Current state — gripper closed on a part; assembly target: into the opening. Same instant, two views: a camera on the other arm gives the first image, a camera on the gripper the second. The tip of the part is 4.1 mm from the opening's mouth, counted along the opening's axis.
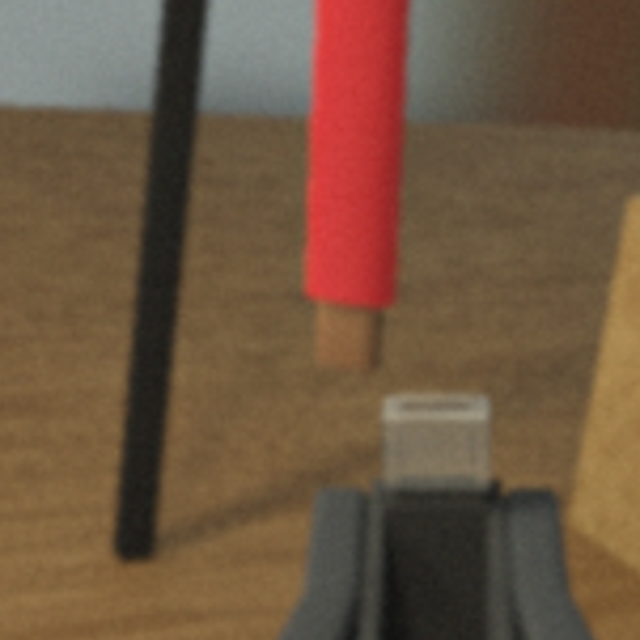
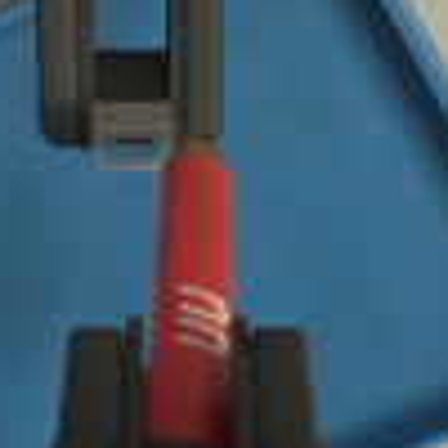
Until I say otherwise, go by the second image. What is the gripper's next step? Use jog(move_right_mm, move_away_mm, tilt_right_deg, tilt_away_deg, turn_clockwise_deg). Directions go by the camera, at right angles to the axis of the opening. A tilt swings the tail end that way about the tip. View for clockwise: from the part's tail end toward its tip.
jog(-7.3, 1.7, 3, 1, -20)
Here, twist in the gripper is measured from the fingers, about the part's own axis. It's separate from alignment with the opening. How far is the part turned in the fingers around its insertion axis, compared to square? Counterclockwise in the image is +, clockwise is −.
-19.6°
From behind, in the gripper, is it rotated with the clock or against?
with
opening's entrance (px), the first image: [436, 405]
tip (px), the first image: [348, 365]
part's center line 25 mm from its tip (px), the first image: [360, 57]
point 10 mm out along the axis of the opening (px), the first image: [436, 289]
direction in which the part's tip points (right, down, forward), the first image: [-0.05, 0.94, 0.33]
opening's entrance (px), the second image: [132, 151]
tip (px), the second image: [199, 149]
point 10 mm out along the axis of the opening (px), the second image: [132, 191]
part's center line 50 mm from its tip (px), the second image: [189, 392]
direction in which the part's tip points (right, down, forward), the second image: [0.00, -0.49, 0.87]
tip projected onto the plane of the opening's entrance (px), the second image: [197, 133]
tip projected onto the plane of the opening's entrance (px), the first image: [349, 412]
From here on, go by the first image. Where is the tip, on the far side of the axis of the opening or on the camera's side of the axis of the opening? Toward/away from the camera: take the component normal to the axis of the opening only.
camera's side
